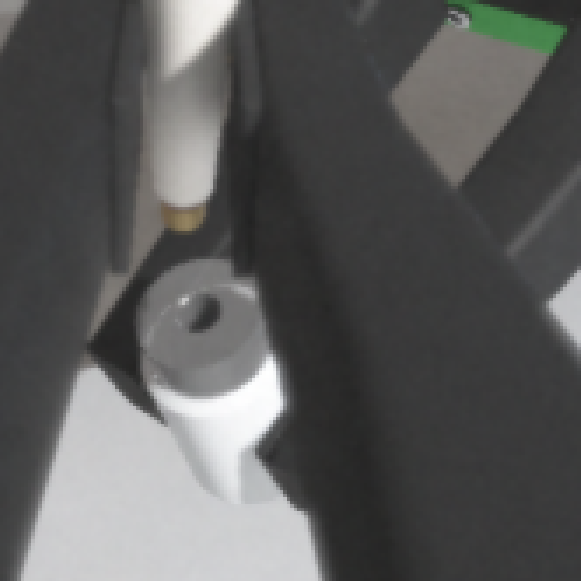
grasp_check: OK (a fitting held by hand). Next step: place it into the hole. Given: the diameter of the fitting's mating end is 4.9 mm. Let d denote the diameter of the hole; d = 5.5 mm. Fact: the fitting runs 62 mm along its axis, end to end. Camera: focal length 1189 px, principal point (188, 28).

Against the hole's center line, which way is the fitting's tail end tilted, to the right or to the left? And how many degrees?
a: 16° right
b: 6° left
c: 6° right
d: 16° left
a

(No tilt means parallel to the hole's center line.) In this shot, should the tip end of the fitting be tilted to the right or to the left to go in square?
It should be tilted to the right.

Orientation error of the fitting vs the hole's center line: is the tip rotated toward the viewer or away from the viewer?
Away

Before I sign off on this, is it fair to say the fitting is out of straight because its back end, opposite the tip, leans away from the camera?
No

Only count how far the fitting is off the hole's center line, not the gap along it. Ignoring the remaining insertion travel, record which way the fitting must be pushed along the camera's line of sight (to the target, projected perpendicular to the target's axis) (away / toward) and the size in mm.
Toward, 3.3 mm

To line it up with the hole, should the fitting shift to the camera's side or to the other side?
the camera's side

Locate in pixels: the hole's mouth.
(198, 311)

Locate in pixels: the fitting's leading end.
(182, 214)

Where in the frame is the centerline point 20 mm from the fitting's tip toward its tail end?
(186, 87)

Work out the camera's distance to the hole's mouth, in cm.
14.4 cm

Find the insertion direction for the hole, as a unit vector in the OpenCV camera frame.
[0.26, 0.74, 0.62]

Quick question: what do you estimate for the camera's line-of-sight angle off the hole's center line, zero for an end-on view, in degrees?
39

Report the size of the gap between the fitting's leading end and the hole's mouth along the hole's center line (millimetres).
12.7

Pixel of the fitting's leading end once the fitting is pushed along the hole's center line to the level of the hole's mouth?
(210, 282)
